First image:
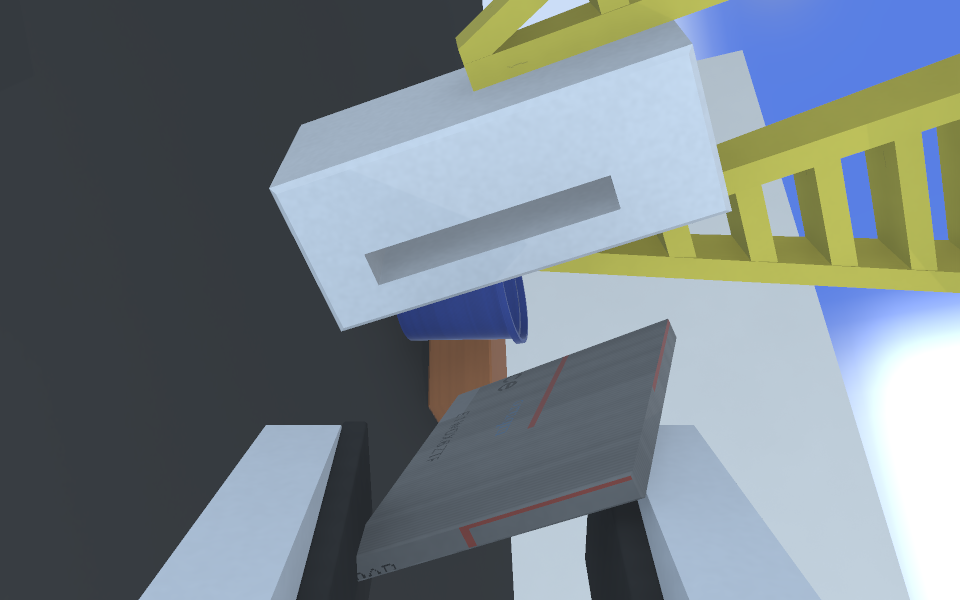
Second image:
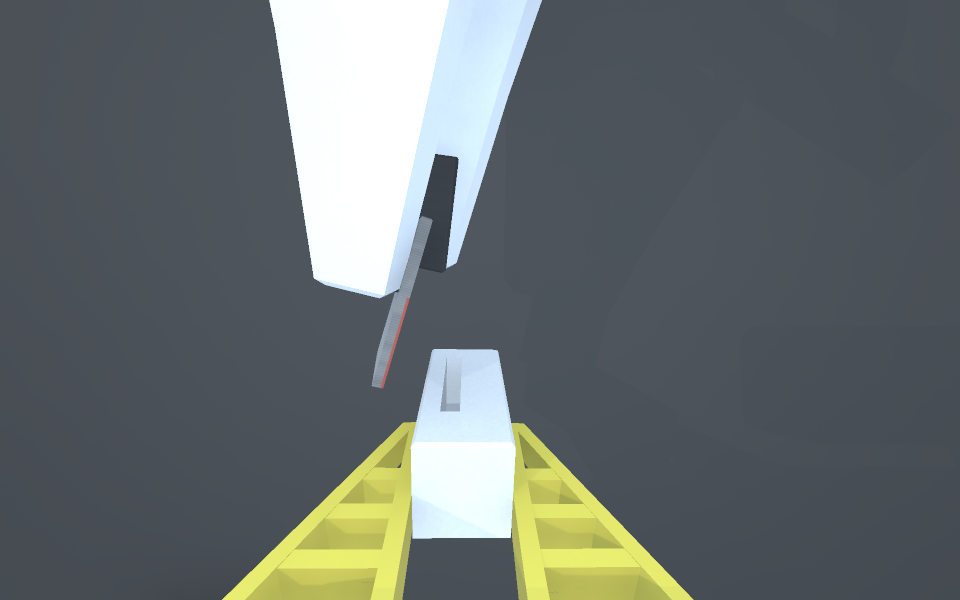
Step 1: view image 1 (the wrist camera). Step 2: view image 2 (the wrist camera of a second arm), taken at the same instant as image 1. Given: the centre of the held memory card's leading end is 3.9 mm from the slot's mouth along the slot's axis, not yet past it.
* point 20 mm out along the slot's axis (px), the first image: (493, 340)
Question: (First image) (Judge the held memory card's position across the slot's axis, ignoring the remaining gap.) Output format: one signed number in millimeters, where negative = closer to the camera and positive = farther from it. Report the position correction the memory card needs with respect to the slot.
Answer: -14.2
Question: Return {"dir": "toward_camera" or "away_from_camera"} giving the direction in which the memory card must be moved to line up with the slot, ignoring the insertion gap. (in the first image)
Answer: {"dir": "toward_camera"}
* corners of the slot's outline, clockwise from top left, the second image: (446, 357), (461, 357), (459, 411), (440, 411)
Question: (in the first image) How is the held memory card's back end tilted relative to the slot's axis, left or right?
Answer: left
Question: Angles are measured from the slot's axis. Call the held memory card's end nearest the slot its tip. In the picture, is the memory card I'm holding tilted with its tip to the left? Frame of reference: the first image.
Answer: No
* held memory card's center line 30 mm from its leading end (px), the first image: (489, 517)
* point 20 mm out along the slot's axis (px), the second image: (453, 292)
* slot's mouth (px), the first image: (490, 232)
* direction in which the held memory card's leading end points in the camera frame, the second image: [-0.29, 0.95, 0.06]
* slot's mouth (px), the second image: (452, 380)
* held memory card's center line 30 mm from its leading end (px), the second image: (420, 231)
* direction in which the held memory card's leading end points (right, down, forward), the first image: [0.26, -0.30, 0.92]
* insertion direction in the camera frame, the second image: [-0.03, 0.96, 0.26]
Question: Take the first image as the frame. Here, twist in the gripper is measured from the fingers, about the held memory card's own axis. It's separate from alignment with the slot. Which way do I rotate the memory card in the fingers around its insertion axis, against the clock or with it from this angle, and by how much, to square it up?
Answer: With the clock, 26°
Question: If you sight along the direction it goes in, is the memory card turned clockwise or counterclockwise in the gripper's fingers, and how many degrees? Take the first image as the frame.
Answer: Counterclockwise, 26 degrees
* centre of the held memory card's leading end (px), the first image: (563, 366)
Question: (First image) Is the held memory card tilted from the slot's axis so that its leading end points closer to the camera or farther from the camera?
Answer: farther
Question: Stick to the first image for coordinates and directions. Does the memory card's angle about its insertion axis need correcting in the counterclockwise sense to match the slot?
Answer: No.
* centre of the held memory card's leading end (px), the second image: (379, 368)
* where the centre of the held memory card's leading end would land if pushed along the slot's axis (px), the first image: (560, 346)
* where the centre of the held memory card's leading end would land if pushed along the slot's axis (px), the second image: (380, 385)
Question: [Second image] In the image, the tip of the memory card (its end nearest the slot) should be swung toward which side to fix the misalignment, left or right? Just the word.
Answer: right
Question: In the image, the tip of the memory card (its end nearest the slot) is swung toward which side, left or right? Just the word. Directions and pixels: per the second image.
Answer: left
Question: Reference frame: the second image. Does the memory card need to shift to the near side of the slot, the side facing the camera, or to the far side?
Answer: far
